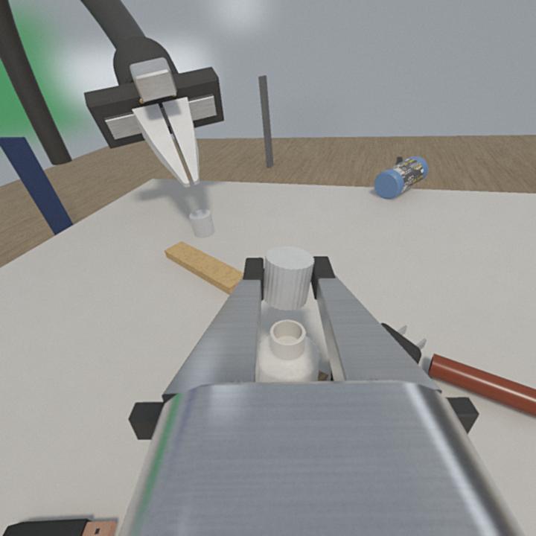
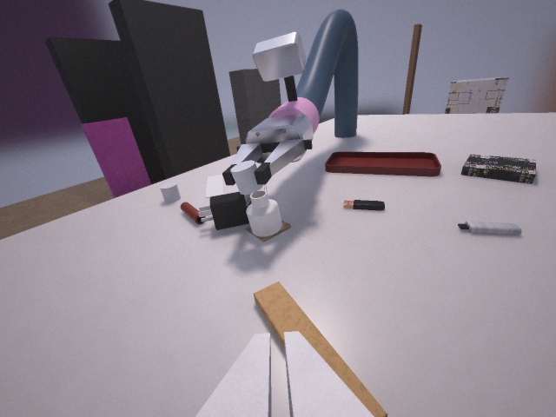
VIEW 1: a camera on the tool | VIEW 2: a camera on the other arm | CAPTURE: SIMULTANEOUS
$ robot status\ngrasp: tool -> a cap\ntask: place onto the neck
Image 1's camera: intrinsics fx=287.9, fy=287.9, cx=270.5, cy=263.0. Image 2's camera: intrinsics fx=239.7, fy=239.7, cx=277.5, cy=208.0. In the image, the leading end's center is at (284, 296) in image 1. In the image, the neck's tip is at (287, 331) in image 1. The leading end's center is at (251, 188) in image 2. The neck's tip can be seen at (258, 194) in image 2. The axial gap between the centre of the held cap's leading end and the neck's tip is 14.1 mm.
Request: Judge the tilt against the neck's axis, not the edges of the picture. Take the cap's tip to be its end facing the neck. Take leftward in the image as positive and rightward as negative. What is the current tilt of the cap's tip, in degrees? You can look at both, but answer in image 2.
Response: -6°
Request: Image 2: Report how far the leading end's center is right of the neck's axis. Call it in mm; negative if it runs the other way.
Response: -5.1
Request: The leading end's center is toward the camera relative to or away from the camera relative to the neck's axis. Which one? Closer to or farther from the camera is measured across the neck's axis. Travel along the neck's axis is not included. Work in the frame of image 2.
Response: toward
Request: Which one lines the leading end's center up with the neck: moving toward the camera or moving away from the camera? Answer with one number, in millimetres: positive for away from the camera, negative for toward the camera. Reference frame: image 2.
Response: 11.2
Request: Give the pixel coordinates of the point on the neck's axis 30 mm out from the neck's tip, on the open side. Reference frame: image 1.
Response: (288, 285)
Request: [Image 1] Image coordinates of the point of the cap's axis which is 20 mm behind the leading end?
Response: (288, 264)
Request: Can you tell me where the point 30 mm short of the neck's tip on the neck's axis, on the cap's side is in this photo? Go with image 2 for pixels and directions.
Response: (251, 168)
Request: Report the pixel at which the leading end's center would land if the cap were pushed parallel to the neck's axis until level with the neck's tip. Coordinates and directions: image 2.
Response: (254, 200)
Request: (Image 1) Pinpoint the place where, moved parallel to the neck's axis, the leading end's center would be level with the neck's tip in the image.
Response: (284, 316)
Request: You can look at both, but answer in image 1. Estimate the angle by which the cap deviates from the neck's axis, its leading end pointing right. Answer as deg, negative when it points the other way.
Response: -6
